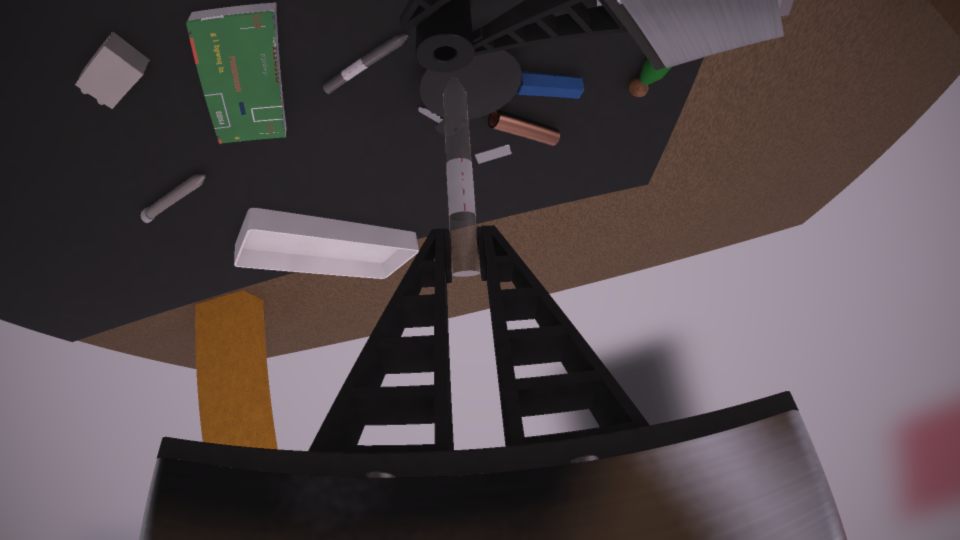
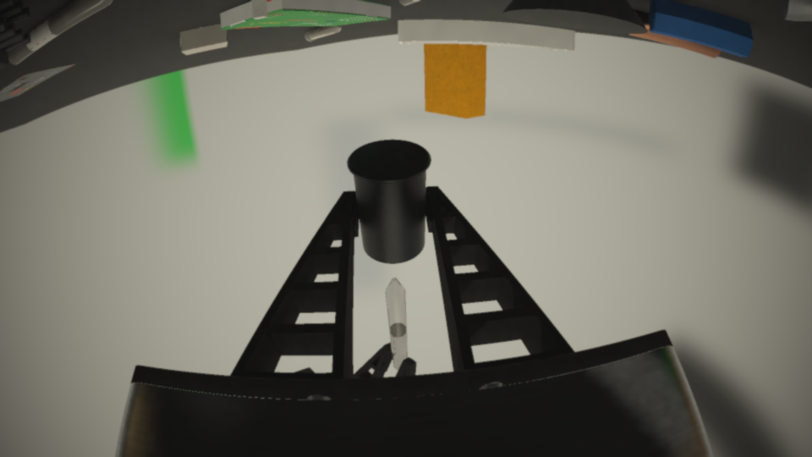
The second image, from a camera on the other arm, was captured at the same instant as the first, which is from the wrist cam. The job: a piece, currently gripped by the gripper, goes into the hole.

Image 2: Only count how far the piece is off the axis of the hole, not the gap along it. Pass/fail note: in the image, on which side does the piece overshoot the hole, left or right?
Left
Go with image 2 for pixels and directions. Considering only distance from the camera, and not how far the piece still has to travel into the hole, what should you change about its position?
Move it farther from the camera
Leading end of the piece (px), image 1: [453, 78]
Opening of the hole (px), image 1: [445, 54]
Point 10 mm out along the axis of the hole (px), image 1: [446, 73]
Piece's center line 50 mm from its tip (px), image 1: [461, 204]
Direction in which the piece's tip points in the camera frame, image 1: [-0.07, -0.97, 0.21]
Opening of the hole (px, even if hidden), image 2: [393, 242]
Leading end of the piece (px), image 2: [394, 279]
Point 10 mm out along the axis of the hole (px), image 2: [395, 261]
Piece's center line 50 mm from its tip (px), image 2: [399, 344]
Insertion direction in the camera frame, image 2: [-0.02, -0.76, -0.64]
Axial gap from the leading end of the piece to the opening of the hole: 15.5 mm
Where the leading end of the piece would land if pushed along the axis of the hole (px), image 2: [392, 250]
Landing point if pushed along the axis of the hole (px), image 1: [452, 48]
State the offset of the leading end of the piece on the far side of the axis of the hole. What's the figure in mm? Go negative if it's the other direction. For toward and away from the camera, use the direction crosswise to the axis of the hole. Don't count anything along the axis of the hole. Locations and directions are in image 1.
-3.6
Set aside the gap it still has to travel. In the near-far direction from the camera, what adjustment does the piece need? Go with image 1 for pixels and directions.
Move it farther from the camera.
